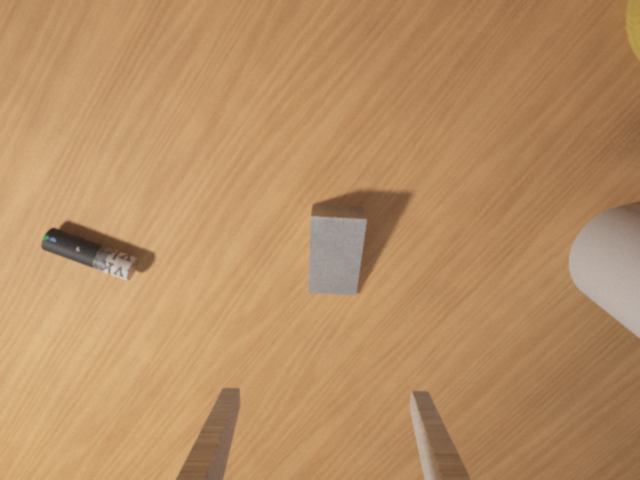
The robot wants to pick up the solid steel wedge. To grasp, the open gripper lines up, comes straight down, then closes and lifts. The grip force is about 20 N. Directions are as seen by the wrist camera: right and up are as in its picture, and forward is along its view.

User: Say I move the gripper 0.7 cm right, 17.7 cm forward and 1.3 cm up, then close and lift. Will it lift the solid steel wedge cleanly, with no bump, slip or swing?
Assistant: No

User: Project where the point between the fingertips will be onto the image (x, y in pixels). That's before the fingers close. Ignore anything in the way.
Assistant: (331, 299)

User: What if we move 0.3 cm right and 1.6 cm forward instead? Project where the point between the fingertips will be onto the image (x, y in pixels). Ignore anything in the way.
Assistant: (331, 383)

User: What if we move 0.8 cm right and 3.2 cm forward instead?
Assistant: (341, 371)
